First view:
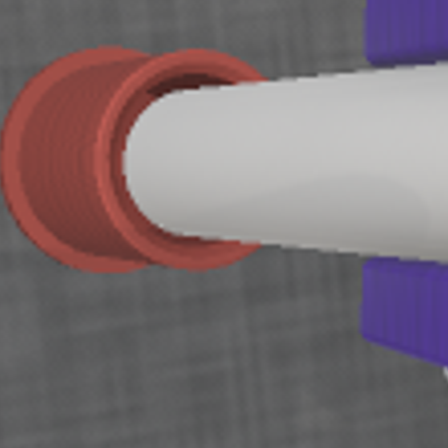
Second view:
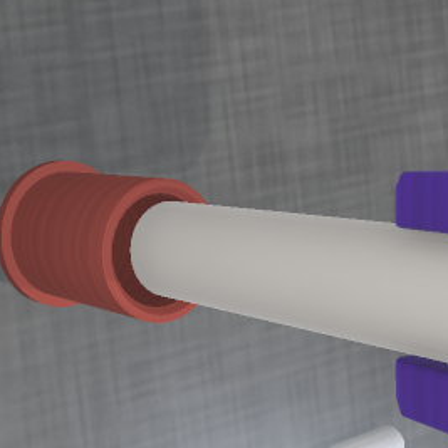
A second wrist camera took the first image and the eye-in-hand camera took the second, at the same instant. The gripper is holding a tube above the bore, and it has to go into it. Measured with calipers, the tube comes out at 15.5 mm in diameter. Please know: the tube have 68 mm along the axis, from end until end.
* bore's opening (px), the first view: (201, 160)
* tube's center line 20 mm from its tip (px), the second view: (262, 264)
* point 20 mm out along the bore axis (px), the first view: (281, 159)
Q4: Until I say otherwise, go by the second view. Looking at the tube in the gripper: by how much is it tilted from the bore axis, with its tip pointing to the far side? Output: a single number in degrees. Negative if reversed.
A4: 0
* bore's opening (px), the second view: (163, 250)
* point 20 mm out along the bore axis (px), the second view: (256, 266)
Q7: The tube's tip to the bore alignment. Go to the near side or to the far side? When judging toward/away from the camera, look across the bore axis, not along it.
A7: near side
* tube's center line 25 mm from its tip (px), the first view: (295, 162)
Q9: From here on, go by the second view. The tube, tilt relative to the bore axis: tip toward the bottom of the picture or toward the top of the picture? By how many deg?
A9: 0°
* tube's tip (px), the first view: (192, 162)
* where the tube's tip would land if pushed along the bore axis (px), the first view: (192, 162)
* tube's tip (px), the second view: (169, 248)
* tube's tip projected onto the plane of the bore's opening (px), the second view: (168, 248)
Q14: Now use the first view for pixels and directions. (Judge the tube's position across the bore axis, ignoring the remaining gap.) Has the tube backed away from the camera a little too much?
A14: No
